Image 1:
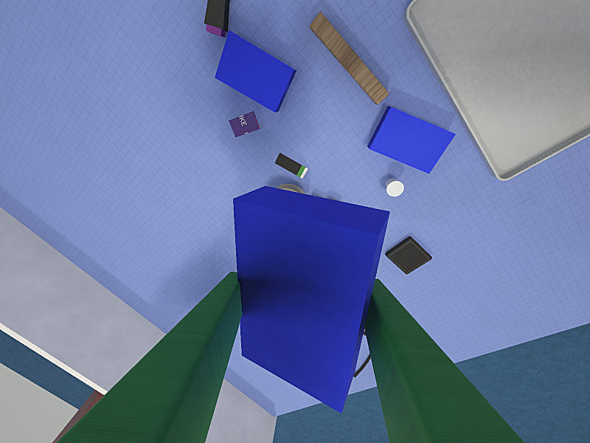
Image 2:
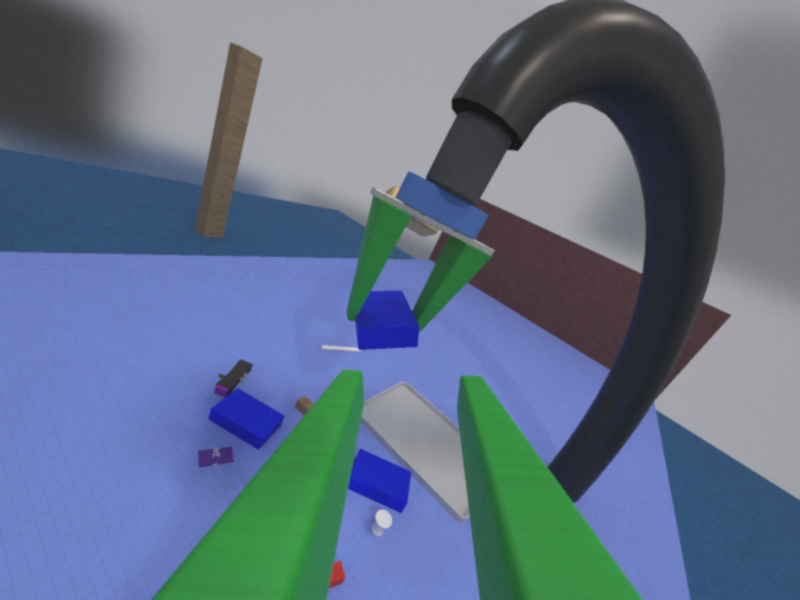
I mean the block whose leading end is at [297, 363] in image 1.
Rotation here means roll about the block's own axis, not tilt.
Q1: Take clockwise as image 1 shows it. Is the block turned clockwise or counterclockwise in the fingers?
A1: clockwise
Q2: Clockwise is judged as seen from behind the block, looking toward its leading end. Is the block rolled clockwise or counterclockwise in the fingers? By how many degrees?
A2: 25° clockwise
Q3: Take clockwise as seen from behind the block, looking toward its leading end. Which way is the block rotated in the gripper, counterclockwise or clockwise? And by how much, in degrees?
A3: 25° clockwise
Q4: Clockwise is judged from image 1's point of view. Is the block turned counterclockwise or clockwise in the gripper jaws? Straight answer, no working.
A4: clockwise
